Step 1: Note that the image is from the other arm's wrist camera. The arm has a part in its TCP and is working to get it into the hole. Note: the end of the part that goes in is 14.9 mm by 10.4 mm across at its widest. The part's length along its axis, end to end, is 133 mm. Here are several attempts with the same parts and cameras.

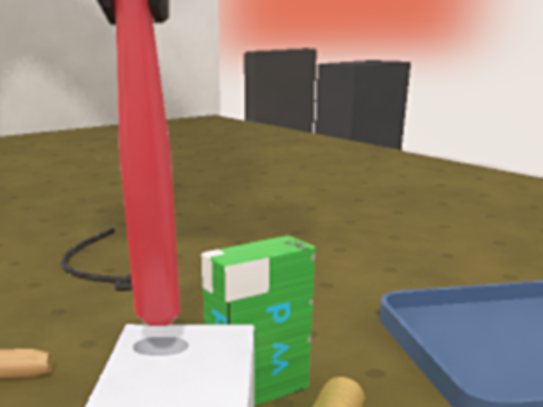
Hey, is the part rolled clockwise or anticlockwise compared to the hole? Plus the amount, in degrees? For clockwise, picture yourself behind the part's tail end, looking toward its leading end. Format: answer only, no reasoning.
0 deg

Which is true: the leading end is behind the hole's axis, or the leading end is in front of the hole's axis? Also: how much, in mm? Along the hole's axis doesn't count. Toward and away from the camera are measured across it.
0.0 mm
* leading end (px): [158, 322]

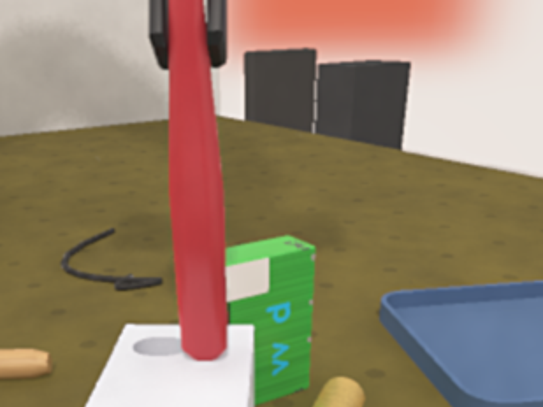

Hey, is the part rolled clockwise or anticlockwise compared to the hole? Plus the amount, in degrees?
0 deg

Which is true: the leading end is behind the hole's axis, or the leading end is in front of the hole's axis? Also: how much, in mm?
in front, 10.4 mm
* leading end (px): [205, 355]

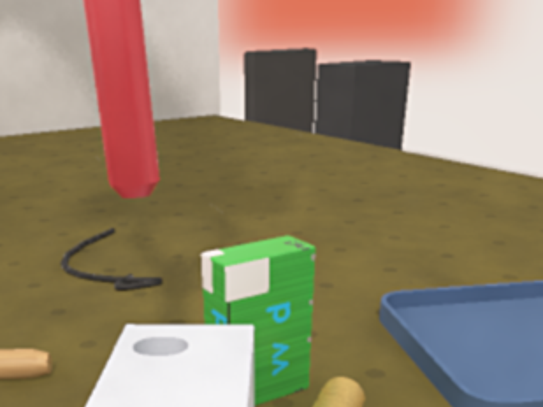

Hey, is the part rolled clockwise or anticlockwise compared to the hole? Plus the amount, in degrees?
0 deg

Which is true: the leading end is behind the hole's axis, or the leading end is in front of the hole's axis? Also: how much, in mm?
in front, 0.9 mm
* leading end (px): [136, 195]

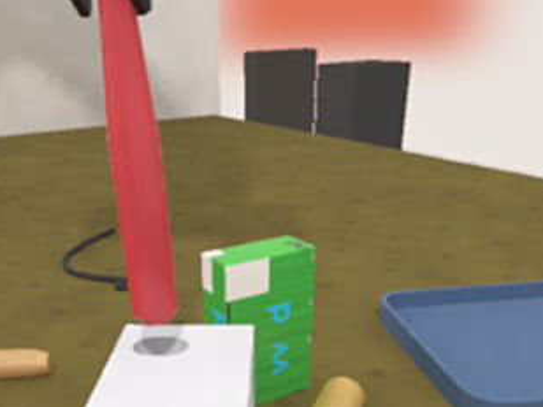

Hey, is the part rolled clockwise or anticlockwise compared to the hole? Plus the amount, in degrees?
anticlockwise, 30 deg

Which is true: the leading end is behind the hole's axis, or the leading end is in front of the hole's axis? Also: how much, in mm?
in front, 3.3 mm
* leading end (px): [156, 321]

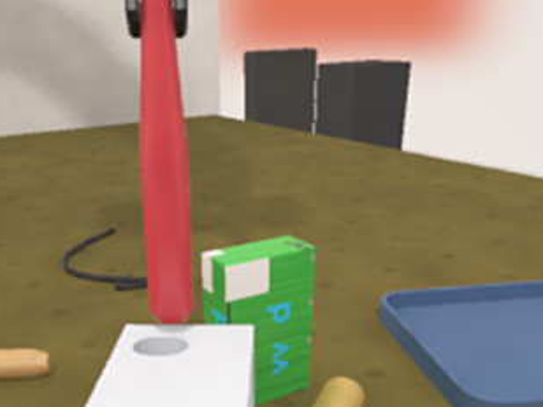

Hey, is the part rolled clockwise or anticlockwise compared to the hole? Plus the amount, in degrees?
anticlockwise, 9 deg

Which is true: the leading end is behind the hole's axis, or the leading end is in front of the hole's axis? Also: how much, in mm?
behind, 8.8 mm
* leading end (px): [172, 320]

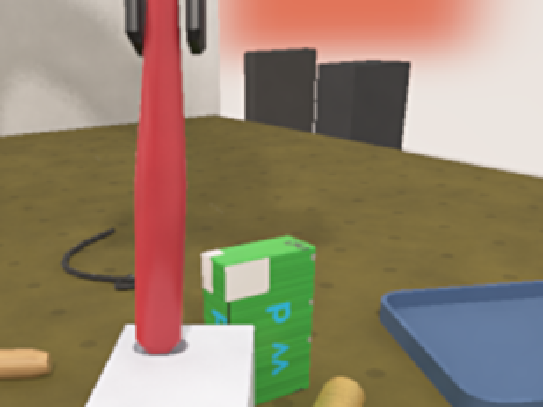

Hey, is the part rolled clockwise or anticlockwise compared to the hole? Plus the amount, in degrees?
anticlockwise, 22 deg

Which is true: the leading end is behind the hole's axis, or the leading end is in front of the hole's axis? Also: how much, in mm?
in front, 5.0 mm
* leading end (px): [158, 349]

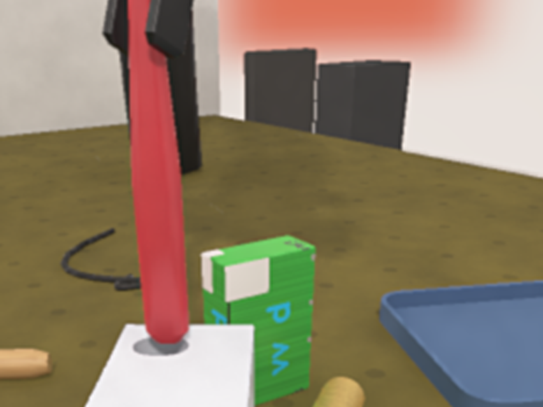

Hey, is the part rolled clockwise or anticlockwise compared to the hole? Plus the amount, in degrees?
clockwise, 2 deg

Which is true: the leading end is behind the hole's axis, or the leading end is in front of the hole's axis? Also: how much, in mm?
behind, 4.1 mm
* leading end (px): [168, 339]

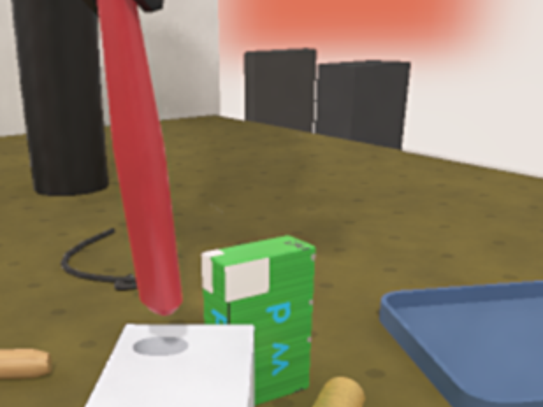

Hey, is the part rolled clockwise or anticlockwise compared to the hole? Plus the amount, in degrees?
clockwise, 32 deg

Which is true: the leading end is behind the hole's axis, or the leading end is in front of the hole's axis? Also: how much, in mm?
in front, 1.3 mm
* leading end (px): [162, 308]
